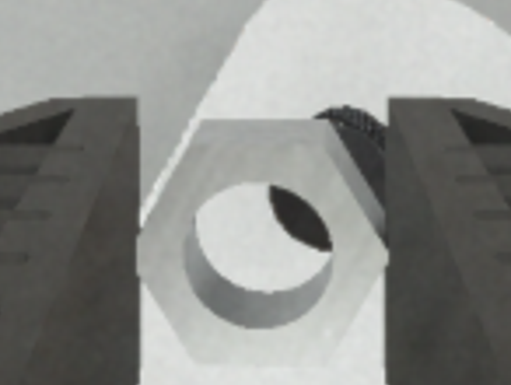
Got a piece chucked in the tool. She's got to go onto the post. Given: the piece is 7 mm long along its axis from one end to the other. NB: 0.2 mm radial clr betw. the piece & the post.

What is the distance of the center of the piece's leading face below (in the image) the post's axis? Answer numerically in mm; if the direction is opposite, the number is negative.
1.9
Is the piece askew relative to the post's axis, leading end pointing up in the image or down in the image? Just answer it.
up
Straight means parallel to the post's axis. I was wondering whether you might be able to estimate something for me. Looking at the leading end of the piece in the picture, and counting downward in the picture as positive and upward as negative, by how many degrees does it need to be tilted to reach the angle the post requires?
+11°
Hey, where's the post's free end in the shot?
(331, 188)
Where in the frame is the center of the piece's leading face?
(267, 222)
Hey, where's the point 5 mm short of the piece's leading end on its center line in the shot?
(260, 247)
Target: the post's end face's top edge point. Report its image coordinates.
(331, 124)
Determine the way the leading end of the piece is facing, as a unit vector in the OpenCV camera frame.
[0.07, -0.14, 0.99]
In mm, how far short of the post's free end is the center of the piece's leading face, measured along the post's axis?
Unclear from nearly end-on: probably 0 to 8 mm. A side view would settle it.
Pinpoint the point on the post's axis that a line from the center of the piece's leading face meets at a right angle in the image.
(330, 191)
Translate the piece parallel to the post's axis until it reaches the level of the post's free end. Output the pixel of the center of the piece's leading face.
(269, 219)
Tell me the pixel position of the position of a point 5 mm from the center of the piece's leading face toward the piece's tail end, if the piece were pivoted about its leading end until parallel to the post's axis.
(261, 231)
